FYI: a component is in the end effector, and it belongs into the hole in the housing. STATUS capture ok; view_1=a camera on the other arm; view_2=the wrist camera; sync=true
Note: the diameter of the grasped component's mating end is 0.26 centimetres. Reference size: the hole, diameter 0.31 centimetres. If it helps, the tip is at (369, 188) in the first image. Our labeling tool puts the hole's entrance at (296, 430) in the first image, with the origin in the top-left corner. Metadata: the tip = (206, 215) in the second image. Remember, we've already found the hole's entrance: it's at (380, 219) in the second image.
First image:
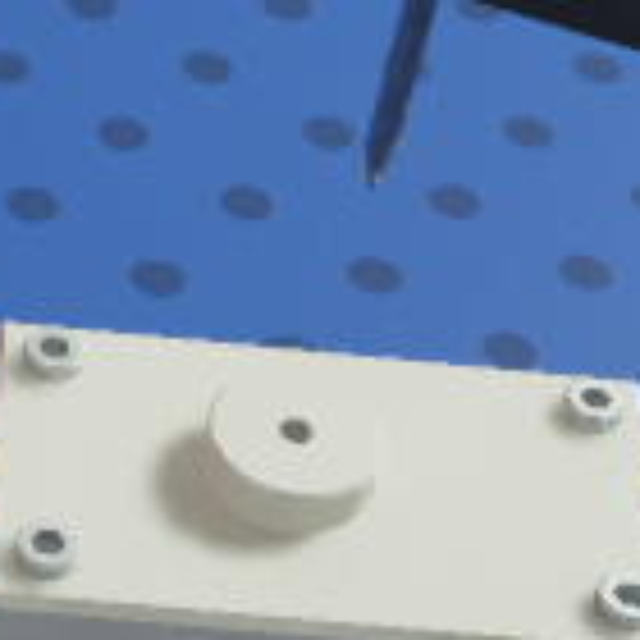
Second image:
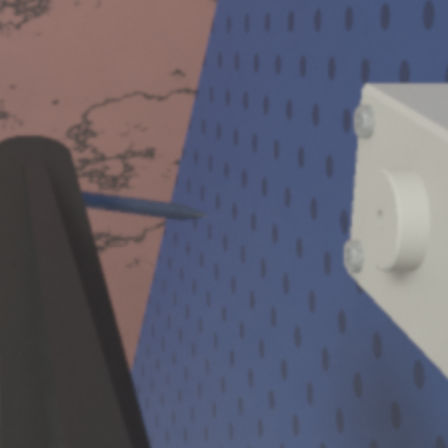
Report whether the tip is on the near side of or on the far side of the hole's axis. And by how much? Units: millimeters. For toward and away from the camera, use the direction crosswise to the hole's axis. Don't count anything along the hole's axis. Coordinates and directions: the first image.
Far side, 1.2 mm

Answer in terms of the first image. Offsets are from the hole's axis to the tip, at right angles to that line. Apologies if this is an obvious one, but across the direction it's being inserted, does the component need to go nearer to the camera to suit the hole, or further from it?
nearer

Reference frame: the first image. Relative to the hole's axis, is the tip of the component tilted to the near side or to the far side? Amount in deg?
Near side, 9 degrees
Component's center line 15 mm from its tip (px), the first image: (415, 20)
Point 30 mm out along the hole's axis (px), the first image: (365, 165)
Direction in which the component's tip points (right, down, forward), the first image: [-0.15, 0.76, 0.63]
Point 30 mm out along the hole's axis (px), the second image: (184, 219)
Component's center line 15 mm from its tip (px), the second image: (110, 202)
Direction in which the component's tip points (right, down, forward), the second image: [0.99, 0.13, 0.08]
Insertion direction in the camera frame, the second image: [1.00, 0.00, 0.00]
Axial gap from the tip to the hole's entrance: 26.9 mm
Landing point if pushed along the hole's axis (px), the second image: (382, 215)
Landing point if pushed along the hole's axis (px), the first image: (307, 423)
